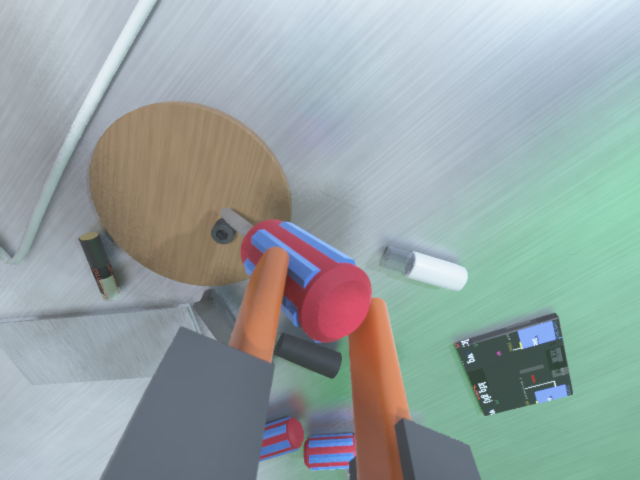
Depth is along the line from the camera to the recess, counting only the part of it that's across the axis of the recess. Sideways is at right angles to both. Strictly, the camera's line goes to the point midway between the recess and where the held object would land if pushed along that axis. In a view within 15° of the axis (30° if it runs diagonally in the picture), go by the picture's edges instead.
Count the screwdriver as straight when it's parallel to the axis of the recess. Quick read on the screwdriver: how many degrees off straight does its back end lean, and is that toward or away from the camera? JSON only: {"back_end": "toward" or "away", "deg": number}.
{"back_end": "toward", "deg": 26}
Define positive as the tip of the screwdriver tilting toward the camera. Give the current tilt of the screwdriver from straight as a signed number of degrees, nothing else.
-26
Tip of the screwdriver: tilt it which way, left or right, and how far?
22° to the right
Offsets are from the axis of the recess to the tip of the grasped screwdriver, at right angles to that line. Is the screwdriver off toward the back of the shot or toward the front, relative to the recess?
Toward the front
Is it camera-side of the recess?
Yes.
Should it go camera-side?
No.
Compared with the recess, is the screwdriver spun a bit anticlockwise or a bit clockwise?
clockwise
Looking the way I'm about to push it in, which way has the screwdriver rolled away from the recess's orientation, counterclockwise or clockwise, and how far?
Clockwise, 11°.
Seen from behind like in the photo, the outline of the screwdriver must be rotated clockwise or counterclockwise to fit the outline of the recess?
counterclockwise
